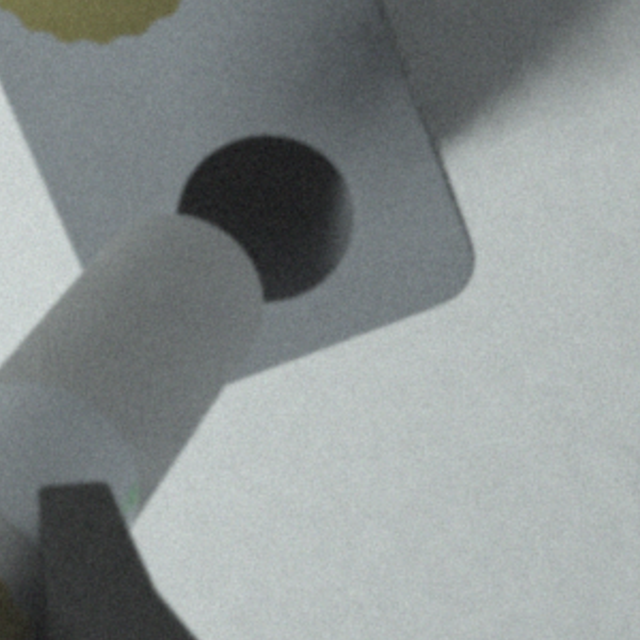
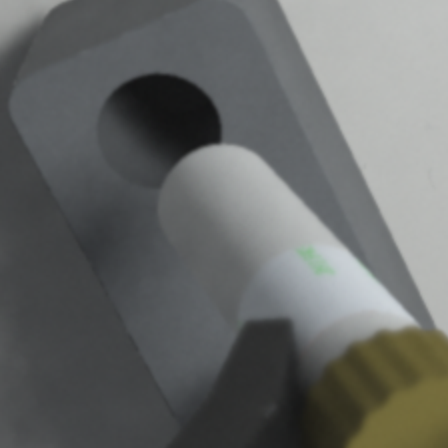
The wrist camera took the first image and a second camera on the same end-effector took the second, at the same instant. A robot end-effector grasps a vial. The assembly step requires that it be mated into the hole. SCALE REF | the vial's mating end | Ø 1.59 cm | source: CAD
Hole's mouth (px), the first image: (265, 219)
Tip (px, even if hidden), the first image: (180, 294)
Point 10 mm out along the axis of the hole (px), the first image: (270, 254)
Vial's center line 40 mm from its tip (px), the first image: (39, 478)
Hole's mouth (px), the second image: (159, 131)
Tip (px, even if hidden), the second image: (216, 200)
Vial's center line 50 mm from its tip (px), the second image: (335, 345)
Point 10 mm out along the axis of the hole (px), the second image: (155, 154)
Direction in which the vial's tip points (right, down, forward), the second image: [-0.41, -0.26, 0.88]
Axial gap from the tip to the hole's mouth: 24.9 mm
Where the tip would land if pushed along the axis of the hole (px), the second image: (222, 139)
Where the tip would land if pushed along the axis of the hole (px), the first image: (175, 204)

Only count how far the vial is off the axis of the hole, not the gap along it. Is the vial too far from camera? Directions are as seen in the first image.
No

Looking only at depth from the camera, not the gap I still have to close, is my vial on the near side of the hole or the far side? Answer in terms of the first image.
It's on the near side.

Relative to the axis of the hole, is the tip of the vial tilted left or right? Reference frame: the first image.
Right

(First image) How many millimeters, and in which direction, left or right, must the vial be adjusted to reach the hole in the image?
8.6 mm, right

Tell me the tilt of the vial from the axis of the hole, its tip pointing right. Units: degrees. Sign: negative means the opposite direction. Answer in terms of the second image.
-16
